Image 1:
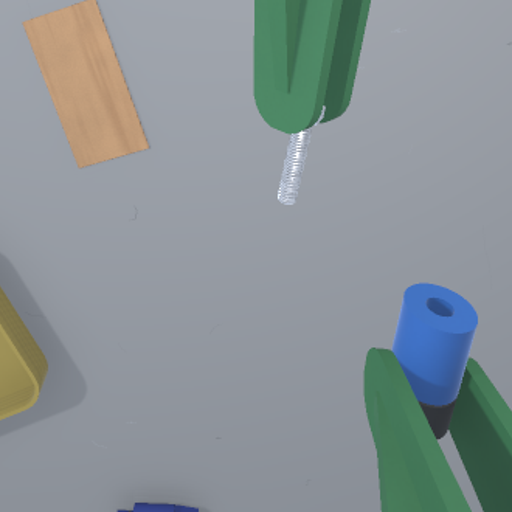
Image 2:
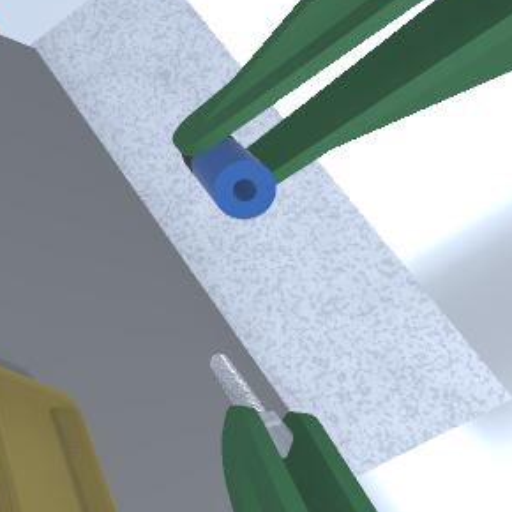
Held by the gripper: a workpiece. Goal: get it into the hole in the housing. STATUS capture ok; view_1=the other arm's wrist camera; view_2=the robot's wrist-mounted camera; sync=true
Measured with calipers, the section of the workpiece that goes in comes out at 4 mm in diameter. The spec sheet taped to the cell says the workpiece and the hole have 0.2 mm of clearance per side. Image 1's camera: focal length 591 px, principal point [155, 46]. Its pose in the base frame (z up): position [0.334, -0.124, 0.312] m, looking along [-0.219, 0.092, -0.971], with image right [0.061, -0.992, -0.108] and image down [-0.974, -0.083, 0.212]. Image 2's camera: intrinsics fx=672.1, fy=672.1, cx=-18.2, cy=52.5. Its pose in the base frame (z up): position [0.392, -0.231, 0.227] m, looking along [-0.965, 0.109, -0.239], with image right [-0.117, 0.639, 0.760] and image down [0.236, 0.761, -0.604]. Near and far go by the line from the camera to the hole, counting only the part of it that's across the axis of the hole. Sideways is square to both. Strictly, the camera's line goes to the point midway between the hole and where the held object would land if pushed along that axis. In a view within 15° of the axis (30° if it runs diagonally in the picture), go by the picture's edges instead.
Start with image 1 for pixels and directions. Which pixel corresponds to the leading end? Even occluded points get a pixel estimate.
[286, 199]

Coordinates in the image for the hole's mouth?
[440, 306]

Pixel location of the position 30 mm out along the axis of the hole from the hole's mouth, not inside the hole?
[479, 149]

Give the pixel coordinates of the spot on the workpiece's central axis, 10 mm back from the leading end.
[295, 159]

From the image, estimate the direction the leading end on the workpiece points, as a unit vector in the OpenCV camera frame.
[-0.08, 0.91, 0.41]

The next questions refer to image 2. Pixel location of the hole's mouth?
[244, 190]

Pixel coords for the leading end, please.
[219, 362]

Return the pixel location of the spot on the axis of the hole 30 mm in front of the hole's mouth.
[317, 269]

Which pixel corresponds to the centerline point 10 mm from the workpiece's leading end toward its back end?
[240, 393]

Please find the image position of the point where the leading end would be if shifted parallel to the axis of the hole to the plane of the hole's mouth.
[215, 354]

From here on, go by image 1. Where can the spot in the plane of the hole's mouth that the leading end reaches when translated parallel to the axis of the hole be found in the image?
[285, 210]

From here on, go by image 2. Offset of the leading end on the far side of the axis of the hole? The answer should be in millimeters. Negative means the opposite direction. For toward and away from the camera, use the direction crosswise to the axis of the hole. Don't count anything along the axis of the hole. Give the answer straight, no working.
+26.1

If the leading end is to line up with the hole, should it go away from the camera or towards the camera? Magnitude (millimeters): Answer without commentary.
26.1 mm towards

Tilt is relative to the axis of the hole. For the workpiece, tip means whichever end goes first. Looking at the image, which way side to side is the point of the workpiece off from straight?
Left

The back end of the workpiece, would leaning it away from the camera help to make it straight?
Yes

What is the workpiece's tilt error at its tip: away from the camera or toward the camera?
The tip is off by 3° away from the camera.

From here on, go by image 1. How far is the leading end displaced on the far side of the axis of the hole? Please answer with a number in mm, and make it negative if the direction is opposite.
+16.1

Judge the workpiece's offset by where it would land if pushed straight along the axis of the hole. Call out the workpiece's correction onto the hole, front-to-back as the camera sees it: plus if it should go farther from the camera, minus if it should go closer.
-16.1 mm

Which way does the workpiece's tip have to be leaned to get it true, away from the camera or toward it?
Toward

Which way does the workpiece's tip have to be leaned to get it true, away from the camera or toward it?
Toward
